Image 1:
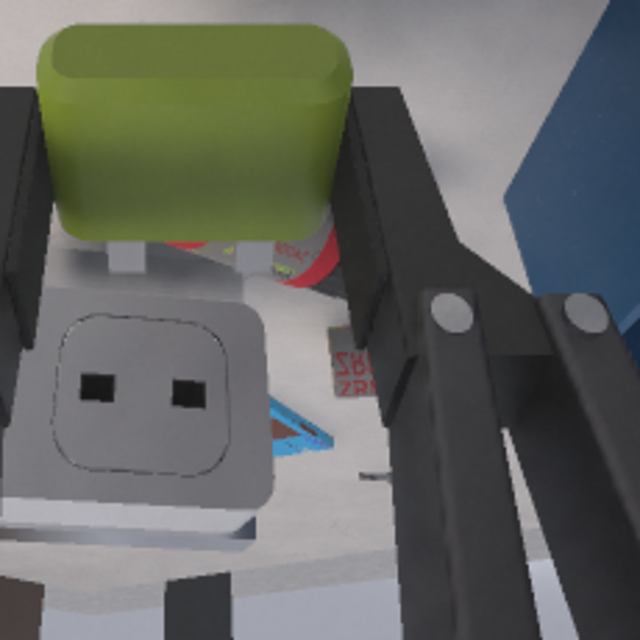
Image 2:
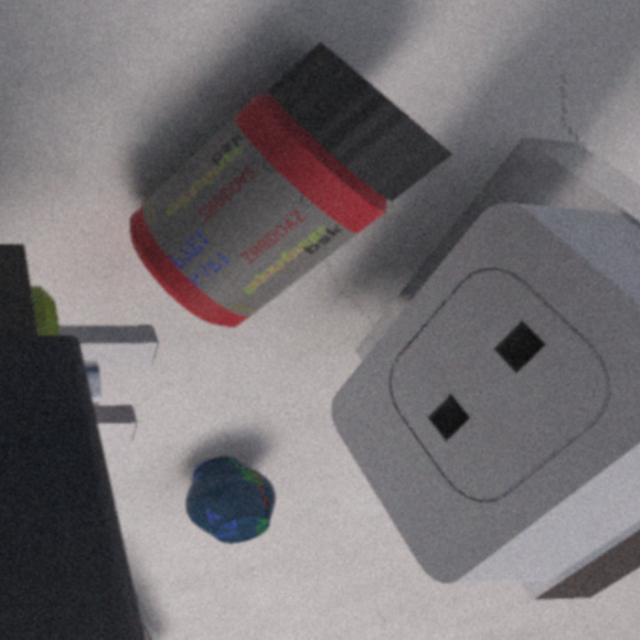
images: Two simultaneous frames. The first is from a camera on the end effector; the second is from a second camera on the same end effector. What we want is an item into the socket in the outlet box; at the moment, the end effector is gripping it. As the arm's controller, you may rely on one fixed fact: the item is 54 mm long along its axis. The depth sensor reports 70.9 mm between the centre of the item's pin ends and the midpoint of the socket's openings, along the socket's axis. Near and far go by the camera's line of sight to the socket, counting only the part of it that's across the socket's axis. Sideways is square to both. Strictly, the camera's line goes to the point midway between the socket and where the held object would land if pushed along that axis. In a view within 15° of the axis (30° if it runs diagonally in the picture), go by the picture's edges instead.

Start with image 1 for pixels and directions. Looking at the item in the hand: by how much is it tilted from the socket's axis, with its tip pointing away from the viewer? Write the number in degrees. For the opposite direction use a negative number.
-1
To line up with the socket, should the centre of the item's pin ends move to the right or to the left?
Right
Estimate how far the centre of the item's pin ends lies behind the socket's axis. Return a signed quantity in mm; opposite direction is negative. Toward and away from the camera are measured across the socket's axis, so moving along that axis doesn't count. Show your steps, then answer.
Image 1: tip at [190, 263], socket at [143, 390]
Image 2: tip at [143, 387], socket at [482, 384]
Let g be the gap along the axis, d the offset away from image 1's camera, and s the offset to the right in image 1
s ≈ -1.8 mm
In image 1 it looks 21.1 mm out along the axis: 0.32 g + 0.95 d + 0.01 s = 21.1
In image 2 it looks 48.5 mm out along the axis: 0.67 g + 0.2 d - 0.71 s = 48.5
Solving: g = 71.0 mm, d = -1.7 mm
=> -1.7
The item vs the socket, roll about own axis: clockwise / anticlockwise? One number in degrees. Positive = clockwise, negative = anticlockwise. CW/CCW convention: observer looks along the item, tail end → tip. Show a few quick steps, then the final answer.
Across its tip, its midline runs from [110, 263] to [269, 263]
Matched to the socket, that would run from [110, 263] to [269, 263]
So it's rolled about 0°
=> 0
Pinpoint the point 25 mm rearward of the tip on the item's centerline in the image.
[191, 177]
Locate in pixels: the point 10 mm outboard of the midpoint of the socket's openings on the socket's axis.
[150, 376]
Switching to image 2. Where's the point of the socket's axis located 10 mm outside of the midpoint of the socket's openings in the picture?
[438, 382]
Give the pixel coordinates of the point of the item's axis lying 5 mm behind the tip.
[115, 387]
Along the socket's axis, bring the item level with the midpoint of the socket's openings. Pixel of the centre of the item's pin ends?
[478, 396]
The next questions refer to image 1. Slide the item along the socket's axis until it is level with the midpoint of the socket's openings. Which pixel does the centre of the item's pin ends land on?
[133, 394]
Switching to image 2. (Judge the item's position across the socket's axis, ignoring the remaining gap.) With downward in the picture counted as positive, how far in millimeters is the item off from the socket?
+2.4 mm
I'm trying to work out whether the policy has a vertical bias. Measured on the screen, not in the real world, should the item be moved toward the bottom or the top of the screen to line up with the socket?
Top
